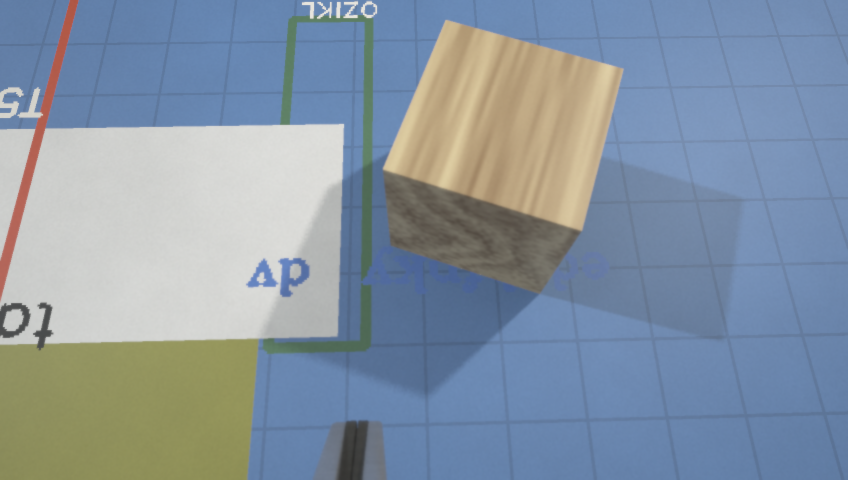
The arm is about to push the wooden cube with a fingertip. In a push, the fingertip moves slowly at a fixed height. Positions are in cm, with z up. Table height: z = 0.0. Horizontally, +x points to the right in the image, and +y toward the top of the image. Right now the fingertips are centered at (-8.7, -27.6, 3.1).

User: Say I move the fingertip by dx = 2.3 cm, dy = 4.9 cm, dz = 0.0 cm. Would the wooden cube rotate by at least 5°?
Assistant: No.
